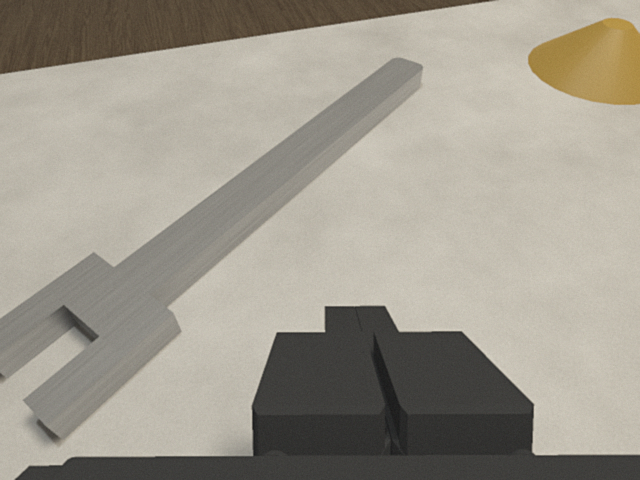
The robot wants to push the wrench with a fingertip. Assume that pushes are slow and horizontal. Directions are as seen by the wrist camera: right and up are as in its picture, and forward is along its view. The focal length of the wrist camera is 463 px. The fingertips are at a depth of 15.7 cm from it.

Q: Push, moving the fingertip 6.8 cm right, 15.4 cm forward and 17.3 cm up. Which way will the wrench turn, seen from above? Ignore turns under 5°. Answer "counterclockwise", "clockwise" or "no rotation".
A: no rotation

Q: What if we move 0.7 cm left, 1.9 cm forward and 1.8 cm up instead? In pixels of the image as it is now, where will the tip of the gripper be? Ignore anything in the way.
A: [331, 280]

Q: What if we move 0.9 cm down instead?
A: [354, 365]

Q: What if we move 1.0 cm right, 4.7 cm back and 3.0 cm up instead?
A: [410, 251]

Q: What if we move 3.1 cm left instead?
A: [263, 337]
